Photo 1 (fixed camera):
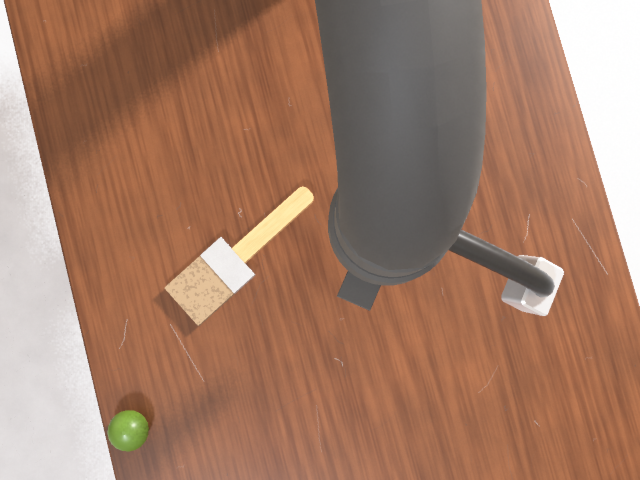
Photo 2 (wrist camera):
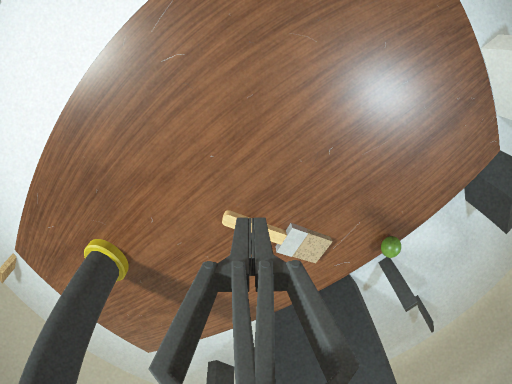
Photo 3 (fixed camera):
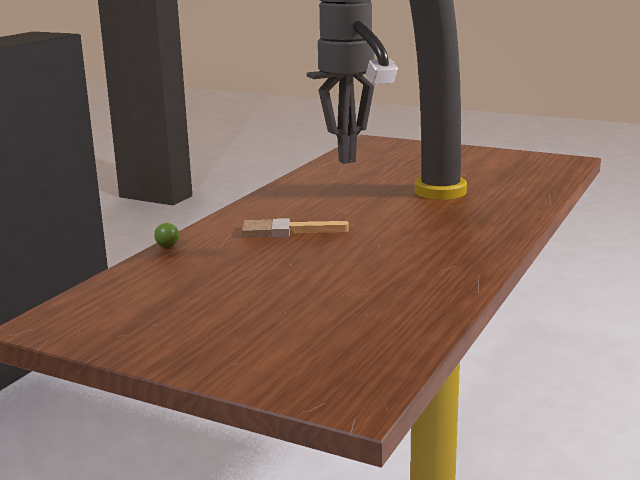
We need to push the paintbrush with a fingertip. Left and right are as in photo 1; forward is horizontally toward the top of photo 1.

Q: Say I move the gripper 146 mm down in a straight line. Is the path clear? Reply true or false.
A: false
